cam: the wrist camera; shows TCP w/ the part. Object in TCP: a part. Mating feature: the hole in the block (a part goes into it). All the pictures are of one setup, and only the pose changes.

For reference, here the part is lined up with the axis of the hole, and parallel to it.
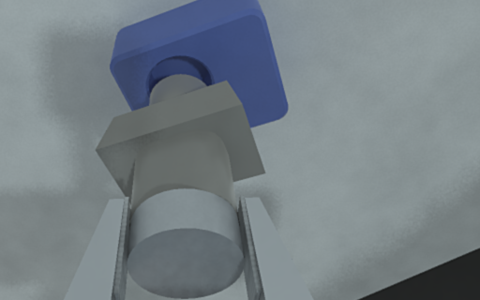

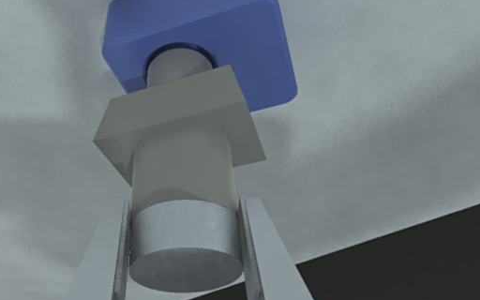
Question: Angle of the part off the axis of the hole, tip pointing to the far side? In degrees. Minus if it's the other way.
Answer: 0
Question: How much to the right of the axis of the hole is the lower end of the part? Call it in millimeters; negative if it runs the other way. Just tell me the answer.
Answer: 0.0
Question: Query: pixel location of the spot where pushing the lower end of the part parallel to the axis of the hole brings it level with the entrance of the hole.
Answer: [180, 72]
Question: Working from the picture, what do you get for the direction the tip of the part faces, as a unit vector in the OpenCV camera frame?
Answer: [-0.01, -0.78, 0.63]

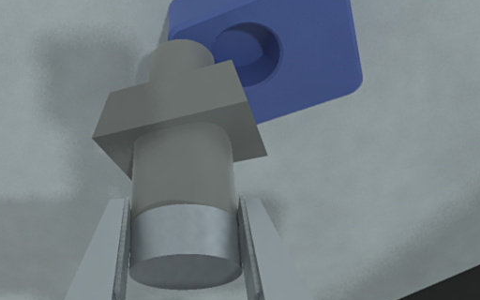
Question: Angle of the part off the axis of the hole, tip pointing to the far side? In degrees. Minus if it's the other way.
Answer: -16
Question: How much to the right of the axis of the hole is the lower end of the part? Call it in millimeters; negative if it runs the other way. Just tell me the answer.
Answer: -22.5
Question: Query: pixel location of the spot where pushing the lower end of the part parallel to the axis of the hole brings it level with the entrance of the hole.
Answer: [180, 58]
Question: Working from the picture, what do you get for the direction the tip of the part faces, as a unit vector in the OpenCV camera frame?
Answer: [-0.01, -0.83, 0.56]

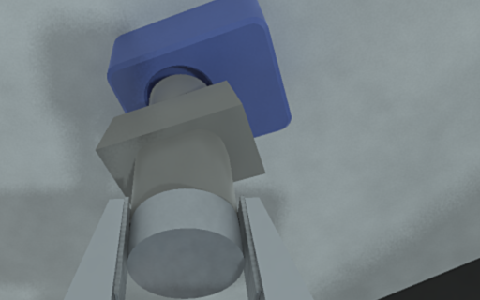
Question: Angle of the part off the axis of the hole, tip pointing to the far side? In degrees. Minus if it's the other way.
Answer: 0
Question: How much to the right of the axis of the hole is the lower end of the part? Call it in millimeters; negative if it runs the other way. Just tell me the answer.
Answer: 0.3
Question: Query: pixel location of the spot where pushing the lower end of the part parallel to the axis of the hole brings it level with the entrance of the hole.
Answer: [180, 96]
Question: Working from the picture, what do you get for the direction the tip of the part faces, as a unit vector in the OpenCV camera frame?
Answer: [-0.01, -0.63, 0.78]

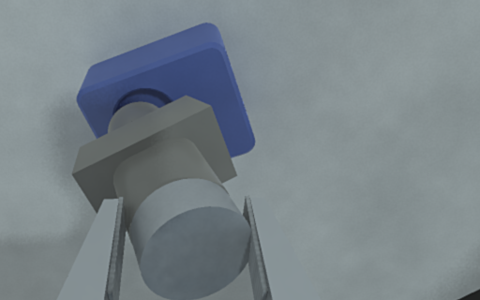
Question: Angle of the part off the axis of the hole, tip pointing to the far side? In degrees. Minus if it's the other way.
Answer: 6
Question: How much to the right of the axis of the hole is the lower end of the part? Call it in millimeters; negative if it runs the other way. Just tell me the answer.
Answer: -2.8
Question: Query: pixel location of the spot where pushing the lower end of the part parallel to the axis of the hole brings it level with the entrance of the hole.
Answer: [138, 120]
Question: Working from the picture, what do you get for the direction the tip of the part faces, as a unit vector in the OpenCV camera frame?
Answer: [-0.27, -0.44, 0.85]

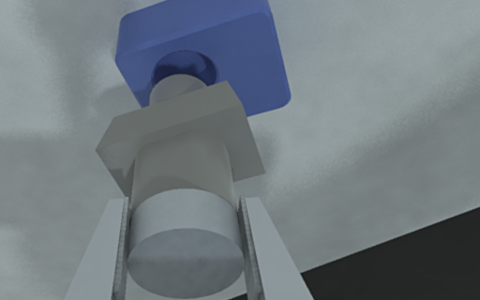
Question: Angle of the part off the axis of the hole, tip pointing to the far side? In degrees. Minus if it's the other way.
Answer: 9
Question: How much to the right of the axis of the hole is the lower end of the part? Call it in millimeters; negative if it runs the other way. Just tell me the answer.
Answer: -2.1
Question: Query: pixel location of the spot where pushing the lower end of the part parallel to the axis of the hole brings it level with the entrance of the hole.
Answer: [179, 78]
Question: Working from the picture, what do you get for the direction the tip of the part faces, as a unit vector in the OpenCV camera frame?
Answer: [-0.01, -0.63, 0.78]

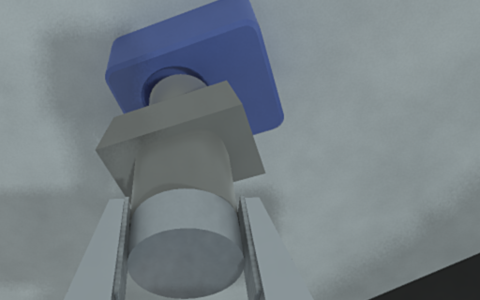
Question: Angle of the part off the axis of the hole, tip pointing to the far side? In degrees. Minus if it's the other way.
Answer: 0
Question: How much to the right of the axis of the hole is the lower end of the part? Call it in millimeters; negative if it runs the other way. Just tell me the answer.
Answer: 1.9
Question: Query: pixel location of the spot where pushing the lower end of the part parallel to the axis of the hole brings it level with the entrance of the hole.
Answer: [180, 90]
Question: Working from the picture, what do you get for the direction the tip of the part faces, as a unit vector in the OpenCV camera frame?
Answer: [-0.01, -0.63, 0.78]

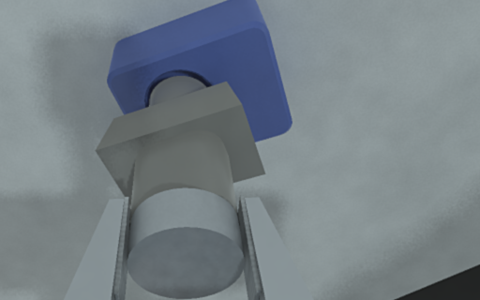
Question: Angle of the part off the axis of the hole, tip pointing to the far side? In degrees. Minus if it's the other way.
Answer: 0
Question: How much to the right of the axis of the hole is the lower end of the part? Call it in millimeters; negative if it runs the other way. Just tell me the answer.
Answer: 0.1
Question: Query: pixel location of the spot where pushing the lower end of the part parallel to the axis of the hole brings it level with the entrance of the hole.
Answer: [180, 100]
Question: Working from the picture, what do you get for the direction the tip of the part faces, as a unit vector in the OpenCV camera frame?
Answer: [-0.01, -0.62, 0.78]
